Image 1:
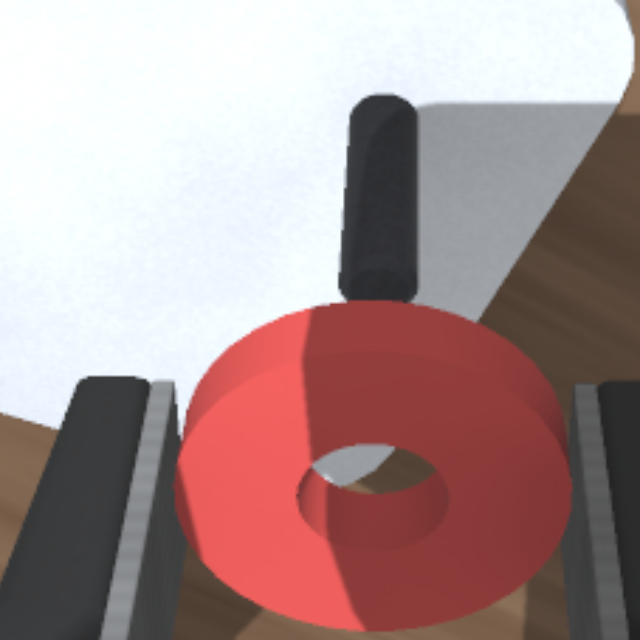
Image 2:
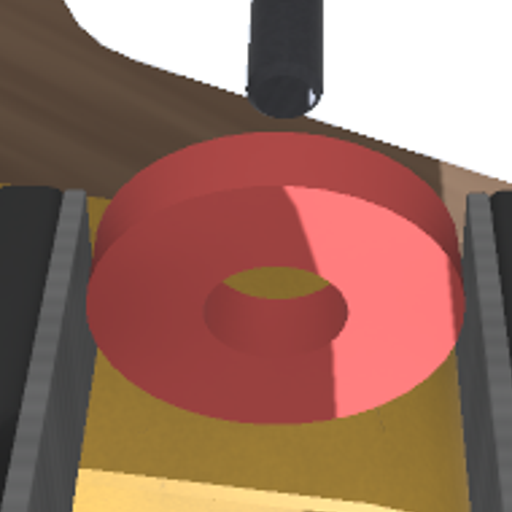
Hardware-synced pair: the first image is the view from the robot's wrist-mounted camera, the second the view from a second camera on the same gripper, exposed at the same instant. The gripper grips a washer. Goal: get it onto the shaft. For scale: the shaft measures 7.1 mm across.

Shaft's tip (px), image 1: (378, 291)
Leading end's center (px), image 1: (375, 442)
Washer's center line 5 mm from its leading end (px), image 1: (373, 496)
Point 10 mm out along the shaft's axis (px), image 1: (375, 383)
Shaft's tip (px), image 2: (284, 97)
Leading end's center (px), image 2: (277, 254)
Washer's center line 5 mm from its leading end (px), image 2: (275, 311)
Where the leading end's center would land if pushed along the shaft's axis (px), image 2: (282, 103)
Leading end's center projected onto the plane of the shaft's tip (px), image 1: (380, 285)
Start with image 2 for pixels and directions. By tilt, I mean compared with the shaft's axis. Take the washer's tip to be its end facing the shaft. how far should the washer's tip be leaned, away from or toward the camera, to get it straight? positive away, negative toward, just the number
+2°
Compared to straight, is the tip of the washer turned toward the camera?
Yes
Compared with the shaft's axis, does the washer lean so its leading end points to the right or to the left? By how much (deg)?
0 deg
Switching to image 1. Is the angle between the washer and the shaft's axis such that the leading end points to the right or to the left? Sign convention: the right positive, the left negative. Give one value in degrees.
0
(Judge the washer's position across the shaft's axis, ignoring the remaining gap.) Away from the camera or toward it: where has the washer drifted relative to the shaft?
Toward it
